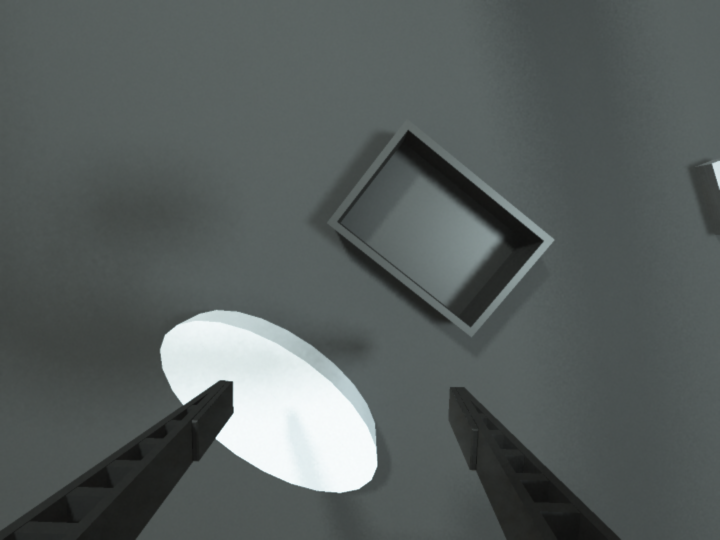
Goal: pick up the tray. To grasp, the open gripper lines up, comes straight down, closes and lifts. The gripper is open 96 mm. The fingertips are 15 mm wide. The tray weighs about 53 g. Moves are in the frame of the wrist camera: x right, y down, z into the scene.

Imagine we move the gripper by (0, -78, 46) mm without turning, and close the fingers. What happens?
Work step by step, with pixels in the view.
Open fingertips: (262, 233) and (429, 236)
Their height above the table: 24 mm
Way in: clear.
The fingers overlap it by 7 mm from their tips.
Width at the pads: 23 mm
Once gripped, the pads press on it about 15° from head-on.
Weight: about 53 g
Center of mass: (433, 231), 51 mm horizontally from the middle of where it's gripped
The pads can hold that.
Answer: It's held firmly, and lifts cleanly.

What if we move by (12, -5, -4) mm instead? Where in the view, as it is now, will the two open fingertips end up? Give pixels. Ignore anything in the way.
(258, 388) and (479, 395)

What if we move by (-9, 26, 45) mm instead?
(245, 415) and (413, 420)

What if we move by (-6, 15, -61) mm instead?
(138, 524) and (481, 536)

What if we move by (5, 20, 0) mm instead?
(244, 442) and (458, 449)
